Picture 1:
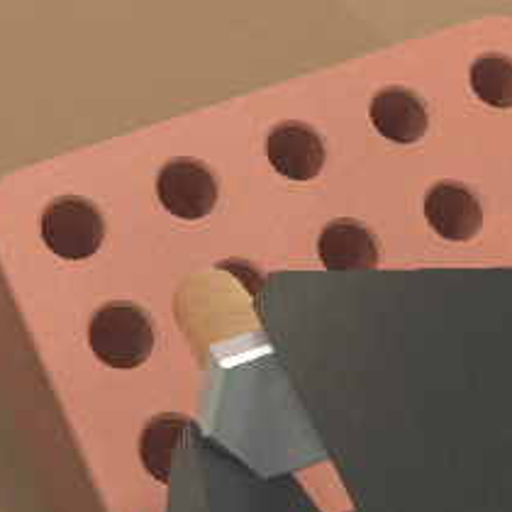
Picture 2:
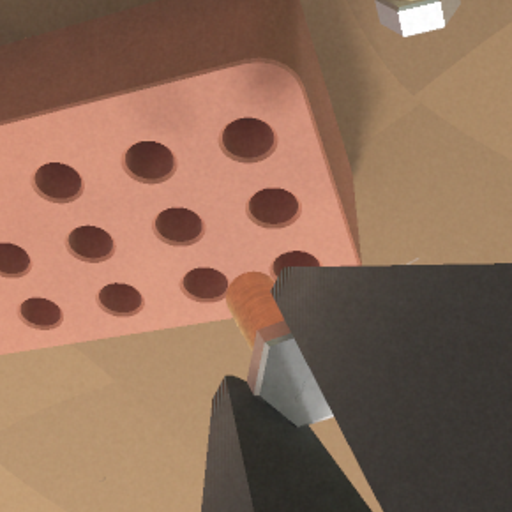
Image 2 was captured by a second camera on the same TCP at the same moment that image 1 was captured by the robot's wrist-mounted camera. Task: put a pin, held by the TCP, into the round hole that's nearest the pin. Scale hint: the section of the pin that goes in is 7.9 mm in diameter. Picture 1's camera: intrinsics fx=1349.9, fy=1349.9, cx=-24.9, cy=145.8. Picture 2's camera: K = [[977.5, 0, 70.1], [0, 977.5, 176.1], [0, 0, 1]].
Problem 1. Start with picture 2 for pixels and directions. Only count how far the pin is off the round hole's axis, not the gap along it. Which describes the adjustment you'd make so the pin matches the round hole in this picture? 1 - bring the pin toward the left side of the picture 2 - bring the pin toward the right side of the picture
2
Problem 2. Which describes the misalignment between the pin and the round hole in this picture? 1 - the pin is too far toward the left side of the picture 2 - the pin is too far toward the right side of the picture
1
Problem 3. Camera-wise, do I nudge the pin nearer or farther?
farther
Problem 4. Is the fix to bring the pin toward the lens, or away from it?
Away from the lens, 4 mm.
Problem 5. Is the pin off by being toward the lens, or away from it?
Toward the lens, 4 mm.
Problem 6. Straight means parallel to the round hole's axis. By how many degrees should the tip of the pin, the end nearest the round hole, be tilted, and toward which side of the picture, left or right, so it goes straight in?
11° to the right
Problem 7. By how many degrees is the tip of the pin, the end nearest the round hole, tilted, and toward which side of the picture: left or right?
11° to the left
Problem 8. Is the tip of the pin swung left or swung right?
It's swung left.
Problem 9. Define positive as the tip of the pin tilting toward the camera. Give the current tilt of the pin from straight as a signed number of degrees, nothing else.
-32
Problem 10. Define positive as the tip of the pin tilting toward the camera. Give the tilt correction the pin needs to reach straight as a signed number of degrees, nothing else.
32
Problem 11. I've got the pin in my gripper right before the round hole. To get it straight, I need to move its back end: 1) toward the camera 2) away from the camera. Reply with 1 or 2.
2
